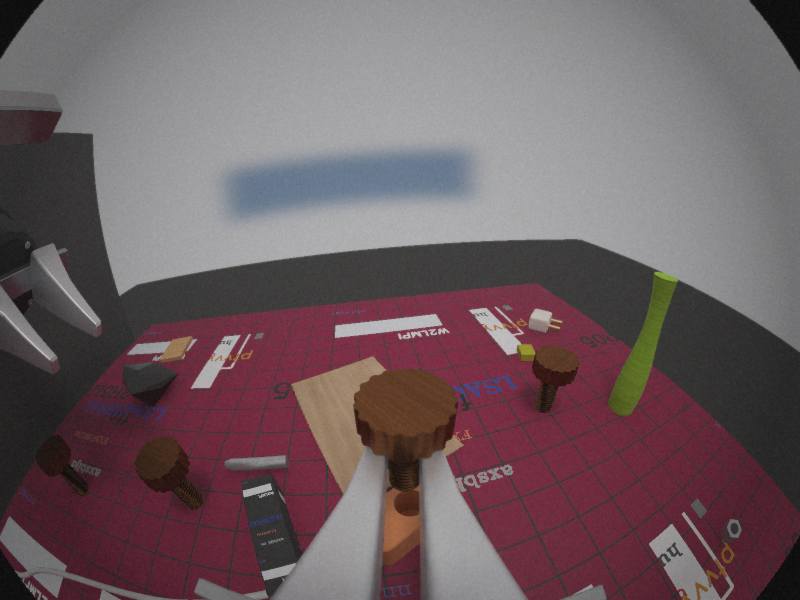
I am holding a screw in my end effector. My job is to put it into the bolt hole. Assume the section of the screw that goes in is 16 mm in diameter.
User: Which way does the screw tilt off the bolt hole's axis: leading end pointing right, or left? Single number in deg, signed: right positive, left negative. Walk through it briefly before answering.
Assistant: Leading end at (405, 479)
50 mm back along its center line: (405, 406)
If it were straight, that would be at (400, 409)
The difference has a component of 5.0 px right
At about 2.71 px/mm, that's 5.0 / 2.71 = 1.8 mm
Its back end leans asin(1.8 / 50) = 2° that way, so its leading end points left
So: -2
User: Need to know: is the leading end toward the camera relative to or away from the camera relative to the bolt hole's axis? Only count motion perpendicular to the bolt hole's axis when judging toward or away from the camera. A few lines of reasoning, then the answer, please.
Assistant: Leading end at (405, 479), bolt hole at (409, 502)
Gap along the axis ≈ 24.8 mm
Pushed straight in, it lands at (406, 500)
Its miss has a component of 2.0 px away from the camera
Scale that way ≈ 1.53 px/mm
Offset = 2.0 / 1.53 = 1.3 mm
So: away
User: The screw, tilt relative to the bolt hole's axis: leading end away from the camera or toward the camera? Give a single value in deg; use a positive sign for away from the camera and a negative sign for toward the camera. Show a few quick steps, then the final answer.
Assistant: If it were straight, the screw would be seen about 31° from end-on
It's seen about 33° from end-on
Its back end leans 33 - 31 = 2° away from the camera, so its leading end points toward the camera
So: -2
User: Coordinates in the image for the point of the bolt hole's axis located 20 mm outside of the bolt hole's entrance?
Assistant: (409, 485)
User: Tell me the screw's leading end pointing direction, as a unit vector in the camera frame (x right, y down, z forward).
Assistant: [0.01, 0.93, 0.38]
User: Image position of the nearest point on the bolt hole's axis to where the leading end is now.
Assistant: (409, 481)
